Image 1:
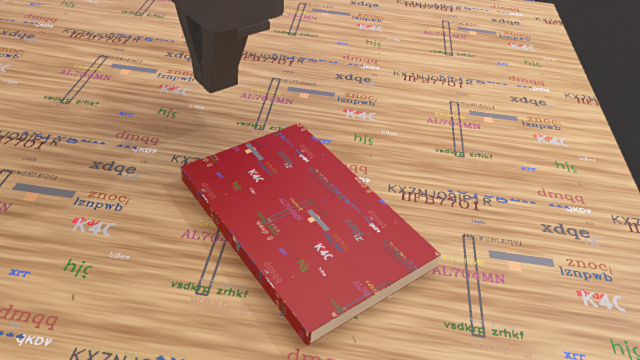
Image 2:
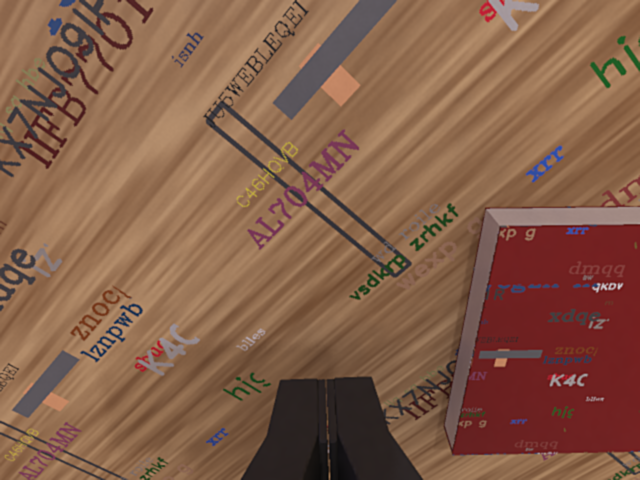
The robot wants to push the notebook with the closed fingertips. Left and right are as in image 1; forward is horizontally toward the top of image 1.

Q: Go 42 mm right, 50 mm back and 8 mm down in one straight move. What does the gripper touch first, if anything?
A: Nothing
